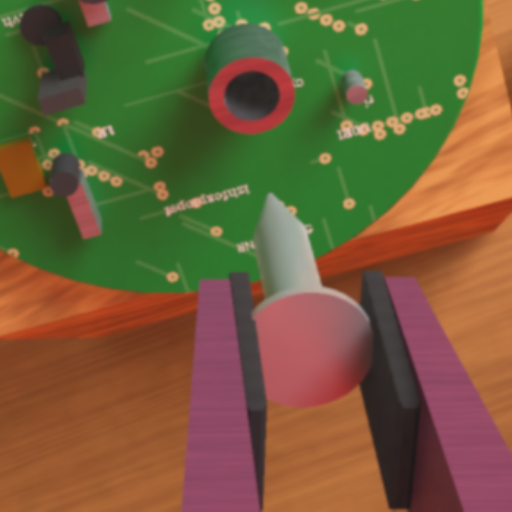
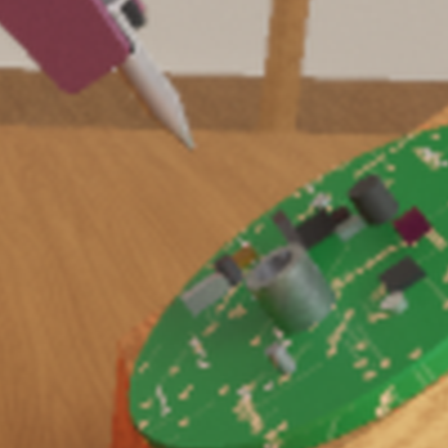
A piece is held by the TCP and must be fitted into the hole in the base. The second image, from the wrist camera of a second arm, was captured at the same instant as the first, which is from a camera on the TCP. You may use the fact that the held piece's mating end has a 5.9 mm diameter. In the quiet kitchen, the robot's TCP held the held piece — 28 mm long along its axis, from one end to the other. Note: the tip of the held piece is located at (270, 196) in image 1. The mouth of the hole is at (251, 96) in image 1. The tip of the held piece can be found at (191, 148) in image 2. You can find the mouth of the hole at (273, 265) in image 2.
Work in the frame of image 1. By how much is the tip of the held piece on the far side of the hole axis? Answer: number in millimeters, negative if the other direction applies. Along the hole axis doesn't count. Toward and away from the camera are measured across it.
-0.6
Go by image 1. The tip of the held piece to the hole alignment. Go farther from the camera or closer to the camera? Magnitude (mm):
farther, 0.6 mm
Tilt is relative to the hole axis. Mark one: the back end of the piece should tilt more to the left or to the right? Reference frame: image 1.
left
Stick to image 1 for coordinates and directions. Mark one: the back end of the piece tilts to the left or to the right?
right
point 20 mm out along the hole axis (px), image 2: (206, 175)
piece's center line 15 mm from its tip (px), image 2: (141, 74)
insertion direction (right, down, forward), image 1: [-0.02, -0.37, 0.93]
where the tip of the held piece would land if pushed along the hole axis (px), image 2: (276, 264)
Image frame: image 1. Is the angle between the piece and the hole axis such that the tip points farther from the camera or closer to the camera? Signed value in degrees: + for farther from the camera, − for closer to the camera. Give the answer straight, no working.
2
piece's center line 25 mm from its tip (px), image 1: (302, 330)
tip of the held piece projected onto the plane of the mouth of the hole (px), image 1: (251, 91)
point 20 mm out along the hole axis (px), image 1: (266, 176)
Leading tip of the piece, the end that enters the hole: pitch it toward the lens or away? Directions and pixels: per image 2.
Toward the lens
